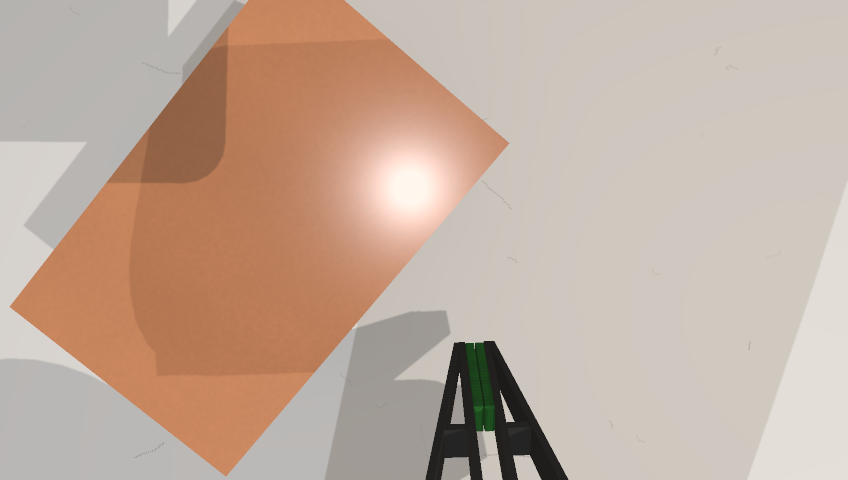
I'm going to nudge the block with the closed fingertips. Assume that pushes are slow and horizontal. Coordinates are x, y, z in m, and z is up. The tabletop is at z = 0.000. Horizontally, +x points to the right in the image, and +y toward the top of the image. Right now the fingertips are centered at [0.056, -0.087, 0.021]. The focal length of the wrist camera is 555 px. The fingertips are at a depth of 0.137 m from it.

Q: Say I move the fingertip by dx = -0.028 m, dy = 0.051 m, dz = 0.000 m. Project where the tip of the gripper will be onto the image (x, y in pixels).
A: [360, 145]

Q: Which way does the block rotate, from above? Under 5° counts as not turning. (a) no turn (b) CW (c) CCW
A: c
